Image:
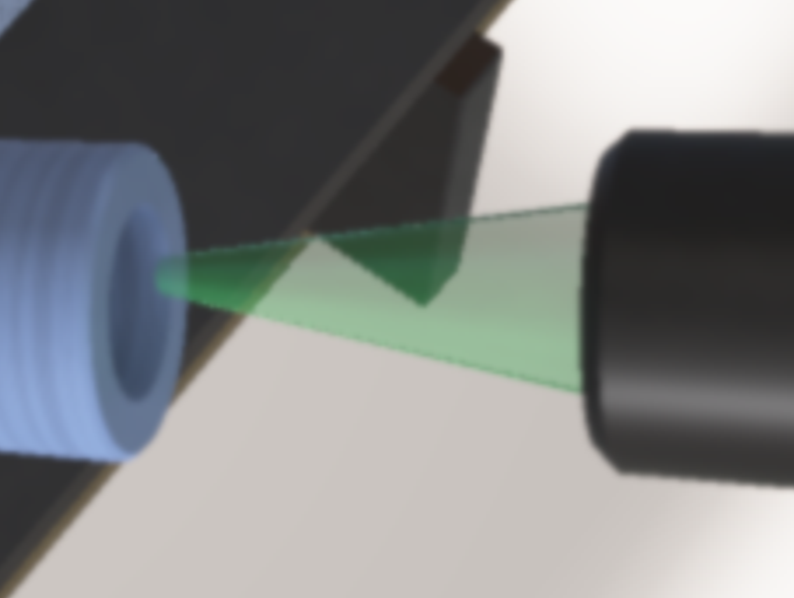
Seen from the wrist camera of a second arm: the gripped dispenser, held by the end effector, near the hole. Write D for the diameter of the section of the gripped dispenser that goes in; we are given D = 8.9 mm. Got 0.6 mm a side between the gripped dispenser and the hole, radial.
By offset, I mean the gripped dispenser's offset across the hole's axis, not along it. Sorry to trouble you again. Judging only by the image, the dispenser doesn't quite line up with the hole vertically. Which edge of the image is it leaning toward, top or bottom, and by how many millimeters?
Top, 1.5 mm
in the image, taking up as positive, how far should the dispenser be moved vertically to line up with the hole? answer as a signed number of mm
-1.5 mm
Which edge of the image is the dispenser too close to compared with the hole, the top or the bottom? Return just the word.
top
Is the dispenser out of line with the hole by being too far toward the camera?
Yes
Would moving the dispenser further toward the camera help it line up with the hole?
No
